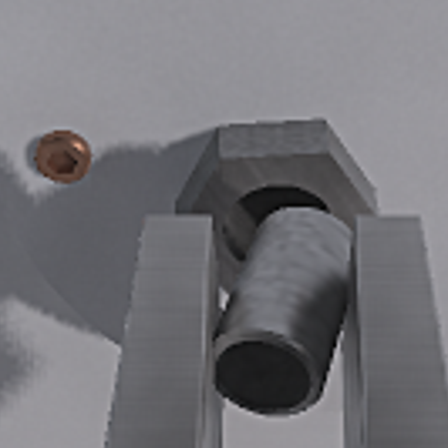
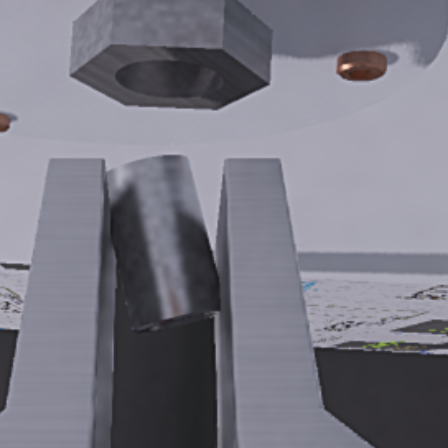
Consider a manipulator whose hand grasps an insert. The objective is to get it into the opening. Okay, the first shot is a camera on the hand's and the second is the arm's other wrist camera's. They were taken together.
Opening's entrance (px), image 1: x=278, y=230
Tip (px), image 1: x=307, y=250
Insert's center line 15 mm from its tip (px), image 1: x=267, y=365
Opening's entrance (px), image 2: x=169, y=80
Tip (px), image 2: x=143, y=170
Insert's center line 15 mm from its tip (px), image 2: x=177, y=309
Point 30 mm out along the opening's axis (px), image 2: x=151, y=378
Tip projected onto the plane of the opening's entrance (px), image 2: x=148, y=92
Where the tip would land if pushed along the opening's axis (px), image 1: x=300, y=195
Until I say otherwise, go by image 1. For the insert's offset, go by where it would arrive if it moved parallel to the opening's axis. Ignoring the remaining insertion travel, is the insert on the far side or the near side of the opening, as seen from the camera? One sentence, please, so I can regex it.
It is on the near side.
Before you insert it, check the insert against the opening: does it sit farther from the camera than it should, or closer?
Closer
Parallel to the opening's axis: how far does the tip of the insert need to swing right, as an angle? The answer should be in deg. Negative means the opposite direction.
-17
